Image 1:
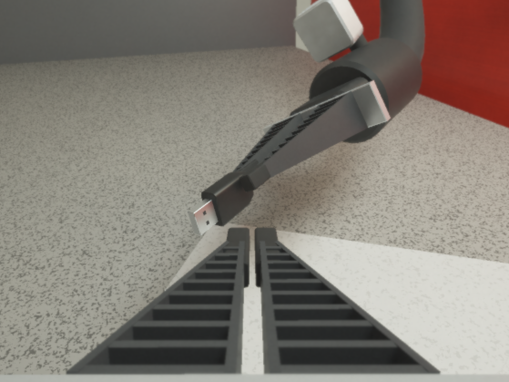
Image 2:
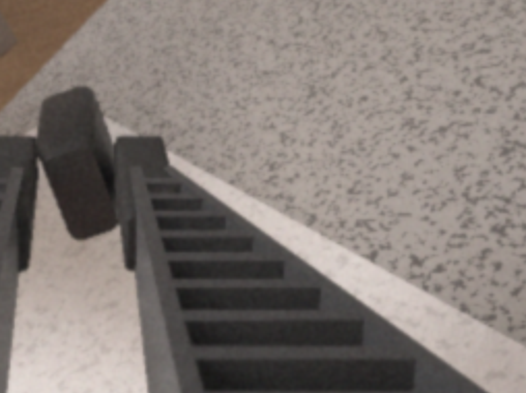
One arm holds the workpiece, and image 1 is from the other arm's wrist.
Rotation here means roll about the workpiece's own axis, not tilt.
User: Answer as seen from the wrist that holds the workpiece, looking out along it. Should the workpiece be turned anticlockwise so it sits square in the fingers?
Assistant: No
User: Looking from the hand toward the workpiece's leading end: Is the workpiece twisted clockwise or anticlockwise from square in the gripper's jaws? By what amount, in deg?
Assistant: 19° anticlockwise
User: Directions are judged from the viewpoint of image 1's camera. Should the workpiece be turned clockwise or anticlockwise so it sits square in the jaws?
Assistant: Anticlockwise
